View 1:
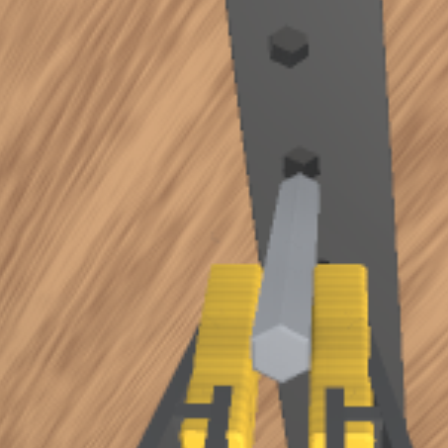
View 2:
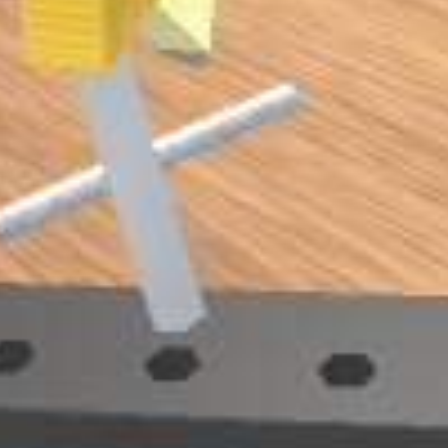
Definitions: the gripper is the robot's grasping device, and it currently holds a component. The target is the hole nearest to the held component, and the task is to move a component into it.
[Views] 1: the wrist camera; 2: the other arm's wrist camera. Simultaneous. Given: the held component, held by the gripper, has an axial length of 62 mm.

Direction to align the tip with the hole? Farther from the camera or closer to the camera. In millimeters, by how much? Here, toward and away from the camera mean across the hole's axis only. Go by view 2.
farther, 1 mm
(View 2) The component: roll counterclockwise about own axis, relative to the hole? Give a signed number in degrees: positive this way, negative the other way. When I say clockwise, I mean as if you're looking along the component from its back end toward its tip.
-5
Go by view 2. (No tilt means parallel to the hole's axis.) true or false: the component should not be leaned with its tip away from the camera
false
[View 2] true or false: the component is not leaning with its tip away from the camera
true
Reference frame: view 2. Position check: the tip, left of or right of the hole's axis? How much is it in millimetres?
right, 2 mm
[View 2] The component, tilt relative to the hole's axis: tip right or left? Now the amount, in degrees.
right, 8°
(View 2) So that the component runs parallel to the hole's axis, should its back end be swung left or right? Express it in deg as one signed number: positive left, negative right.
-8
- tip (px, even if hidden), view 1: (299, 193)
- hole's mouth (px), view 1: (300, 165)
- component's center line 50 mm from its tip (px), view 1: (285, 311)
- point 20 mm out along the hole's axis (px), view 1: (296, 215)
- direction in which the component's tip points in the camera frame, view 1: [-0.03, -0.28, 0.96]
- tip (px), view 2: (179, 317)
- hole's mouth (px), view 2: (172, 364)
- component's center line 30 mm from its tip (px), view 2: (115, 116)
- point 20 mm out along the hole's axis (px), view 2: (153, 240)
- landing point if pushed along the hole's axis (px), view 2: (186, 364)
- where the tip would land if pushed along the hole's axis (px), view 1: (301, 174)
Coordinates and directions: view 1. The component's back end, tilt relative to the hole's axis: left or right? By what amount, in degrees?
left, 1°
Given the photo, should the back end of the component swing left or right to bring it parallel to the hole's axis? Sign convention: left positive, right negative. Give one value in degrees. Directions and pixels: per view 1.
-1
